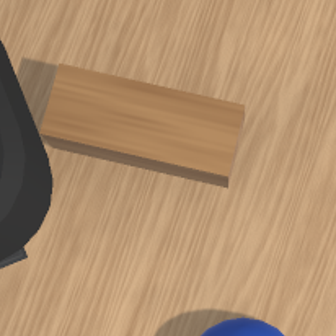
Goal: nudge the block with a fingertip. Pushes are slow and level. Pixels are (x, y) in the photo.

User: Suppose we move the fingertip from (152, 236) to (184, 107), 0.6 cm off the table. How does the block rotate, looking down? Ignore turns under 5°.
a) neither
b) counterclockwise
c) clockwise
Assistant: b
